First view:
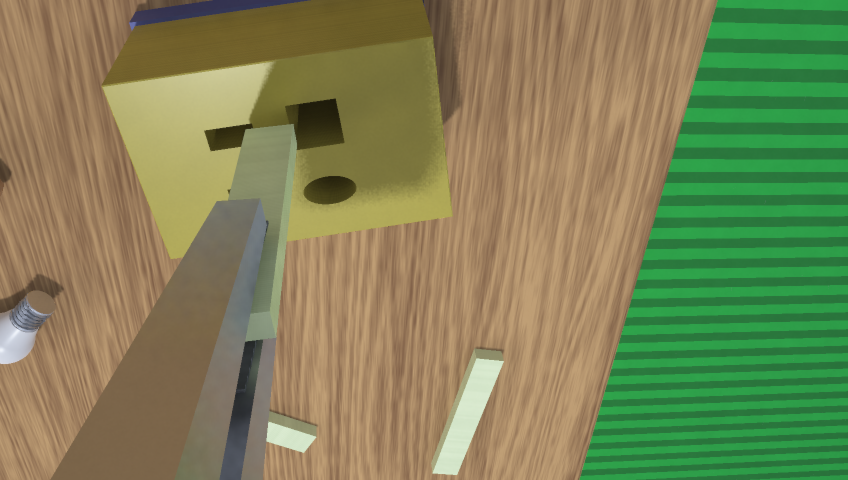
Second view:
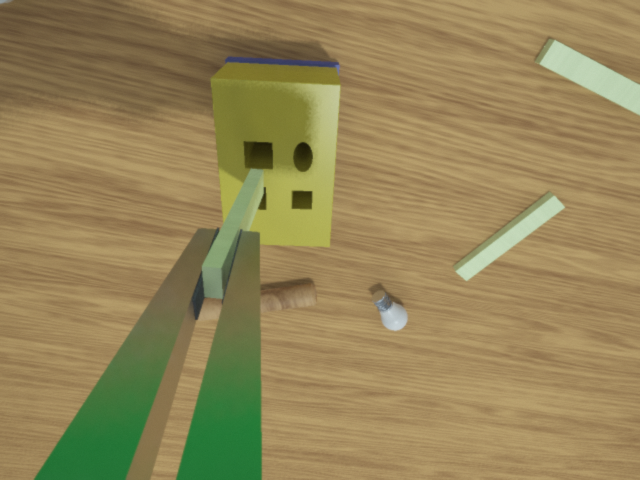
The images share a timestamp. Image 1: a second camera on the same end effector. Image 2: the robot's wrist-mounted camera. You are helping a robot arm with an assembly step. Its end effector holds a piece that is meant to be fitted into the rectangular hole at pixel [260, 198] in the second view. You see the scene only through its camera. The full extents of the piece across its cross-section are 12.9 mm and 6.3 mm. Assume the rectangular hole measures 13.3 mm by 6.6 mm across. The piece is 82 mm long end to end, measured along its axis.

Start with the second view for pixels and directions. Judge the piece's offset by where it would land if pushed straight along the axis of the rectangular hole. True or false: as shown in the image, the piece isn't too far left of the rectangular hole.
False

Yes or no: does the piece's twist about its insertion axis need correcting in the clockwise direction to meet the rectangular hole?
No

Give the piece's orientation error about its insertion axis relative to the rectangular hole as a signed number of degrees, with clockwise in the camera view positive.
2°

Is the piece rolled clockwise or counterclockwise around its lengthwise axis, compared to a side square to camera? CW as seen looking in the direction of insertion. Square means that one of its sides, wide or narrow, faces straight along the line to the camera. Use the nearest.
Counterclockwise
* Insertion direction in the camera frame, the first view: [-0.10, -0.59, 0.80]
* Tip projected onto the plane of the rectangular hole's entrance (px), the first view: (272, 129)

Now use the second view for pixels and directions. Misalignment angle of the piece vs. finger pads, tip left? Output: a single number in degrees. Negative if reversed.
-4
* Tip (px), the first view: (271, 137)

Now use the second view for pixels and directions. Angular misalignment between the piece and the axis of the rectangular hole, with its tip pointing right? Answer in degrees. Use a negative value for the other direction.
3

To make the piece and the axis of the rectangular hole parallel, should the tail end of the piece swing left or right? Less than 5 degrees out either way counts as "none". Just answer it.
none
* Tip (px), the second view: (257, 181)
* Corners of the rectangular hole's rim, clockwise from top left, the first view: (203, 130), (251, 123), (257, 144), (210, 151)
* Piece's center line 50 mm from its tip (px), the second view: (234, 233)
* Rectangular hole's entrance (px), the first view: (231, 137)

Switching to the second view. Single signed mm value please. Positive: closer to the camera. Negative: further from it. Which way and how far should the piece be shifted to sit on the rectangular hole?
-11

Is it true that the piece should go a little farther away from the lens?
Yes
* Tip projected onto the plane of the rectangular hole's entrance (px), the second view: (258, 177)
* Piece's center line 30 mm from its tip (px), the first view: (262, 190)
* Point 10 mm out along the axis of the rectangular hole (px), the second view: (257, 207)
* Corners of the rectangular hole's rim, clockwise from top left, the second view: (253, 186), (266, 187), (266, 210), (254, 209)
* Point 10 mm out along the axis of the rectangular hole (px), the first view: (227, 155)

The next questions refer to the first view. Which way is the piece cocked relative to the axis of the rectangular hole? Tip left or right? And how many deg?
Right, 1 degree
